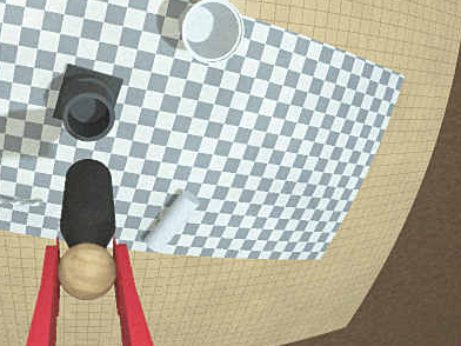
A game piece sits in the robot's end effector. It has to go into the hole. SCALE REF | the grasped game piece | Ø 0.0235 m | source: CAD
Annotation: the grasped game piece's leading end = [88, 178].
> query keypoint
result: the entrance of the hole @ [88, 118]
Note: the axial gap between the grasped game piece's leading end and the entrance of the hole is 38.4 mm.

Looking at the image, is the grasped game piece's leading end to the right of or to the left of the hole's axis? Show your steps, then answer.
Leading end at [88, 178], hole at [88, 118]
Gap along the axis ≈ 38.4 mm
Pushed straight in, it lands at [86, 146]
Its miss has a component of 3.5 px to the left
Scale that way ≈ 1.69 px/mm
Offset = 3.5 / 1.69 = 2.1 mm
Answer: Left

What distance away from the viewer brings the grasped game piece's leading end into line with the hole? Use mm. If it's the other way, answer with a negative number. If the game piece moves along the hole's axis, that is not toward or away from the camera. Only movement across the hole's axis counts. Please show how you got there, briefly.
Leading end at [88, 178], hole at [88, 118]
Gap along the axis ≈ 38.4 mm
Pushed straight in, it lands at [86, 146]
Its miss has a component of 27.9 px away from the viewer
Scale that way ≈ 1.55 px/mm
Offset = 27.9 / 1.55 = 18.0 mm
Answer: -18.0

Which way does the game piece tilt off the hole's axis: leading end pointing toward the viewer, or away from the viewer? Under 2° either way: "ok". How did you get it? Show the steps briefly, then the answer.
If it were straight, the game piece would be seen about 31° from end-on
It's seen about 31° from end-on
Its rear end leans 31 - 31 = 0°
Answer: ok

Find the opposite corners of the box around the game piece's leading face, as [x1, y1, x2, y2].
[66, 159, 110, 196]

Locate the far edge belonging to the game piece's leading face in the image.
[89, 196]

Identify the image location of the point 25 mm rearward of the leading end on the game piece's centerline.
[88, 206]

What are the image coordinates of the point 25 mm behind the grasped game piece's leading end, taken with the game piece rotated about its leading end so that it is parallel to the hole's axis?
[90, 206]
